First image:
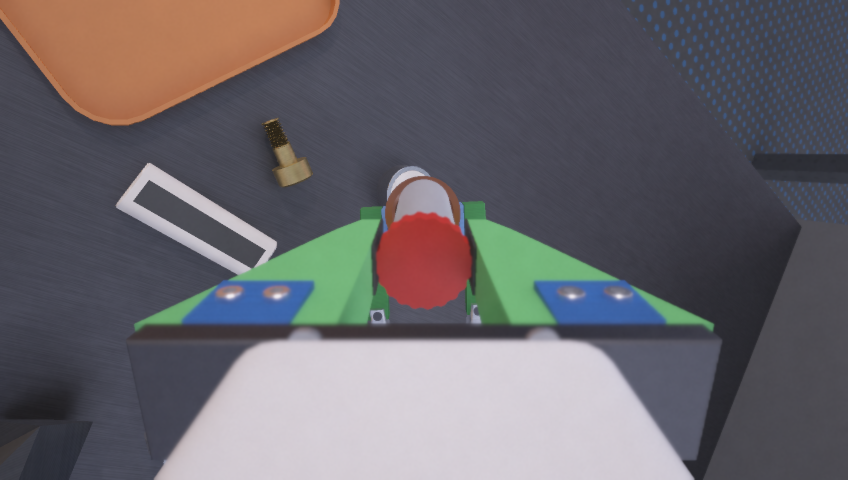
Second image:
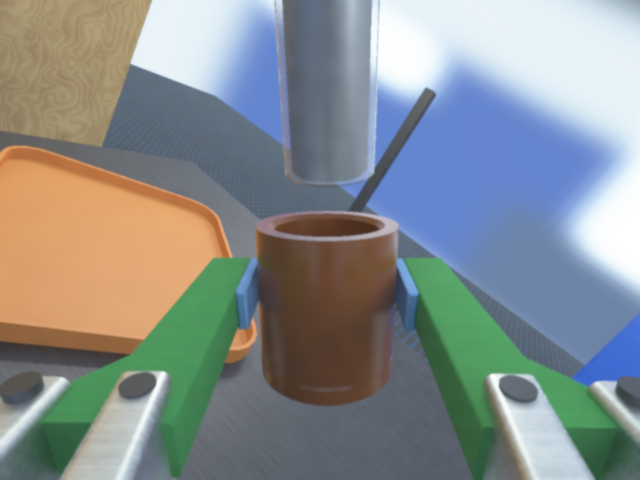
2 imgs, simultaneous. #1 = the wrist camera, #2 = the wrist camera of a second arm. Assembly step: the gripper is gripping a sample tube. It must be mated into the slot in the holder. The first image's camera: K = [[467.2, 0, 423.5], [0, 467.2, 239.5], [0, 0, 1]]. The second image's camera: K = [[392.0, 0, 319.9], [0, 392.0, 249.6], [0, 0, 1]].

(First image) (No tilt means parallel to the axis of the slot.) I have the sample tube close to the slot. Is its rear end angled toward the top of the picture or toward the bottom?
Bottom

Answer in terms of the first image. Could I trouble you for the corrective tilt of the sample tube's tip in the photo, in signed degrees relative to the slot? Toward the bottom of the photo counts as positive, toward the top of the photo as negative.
+11°

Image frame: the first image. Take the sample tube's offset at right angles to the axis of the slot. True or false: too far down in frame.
False

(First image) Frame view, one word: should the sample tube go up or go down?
down
